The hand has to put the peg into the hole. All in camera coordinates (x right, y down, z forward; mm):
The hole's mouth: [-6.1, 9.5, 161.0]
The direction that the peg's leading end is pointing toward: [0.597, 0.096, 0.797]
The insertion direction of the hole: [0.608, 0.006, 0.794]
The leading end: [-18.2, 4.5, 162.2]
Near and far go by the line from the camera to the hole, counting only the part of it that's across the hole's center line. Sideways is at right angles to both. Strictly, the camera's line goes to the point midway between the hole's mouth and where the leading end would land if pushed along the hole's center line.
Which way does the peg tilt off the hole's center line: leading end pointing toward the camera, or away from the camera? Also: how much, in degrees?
Away, 1 degree
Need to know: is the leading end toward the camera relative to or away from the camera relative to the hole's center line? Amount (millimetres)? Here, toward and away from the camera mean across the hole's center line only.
Away, 10.0 mm
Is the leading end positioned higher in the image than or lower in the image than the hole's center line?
Higher
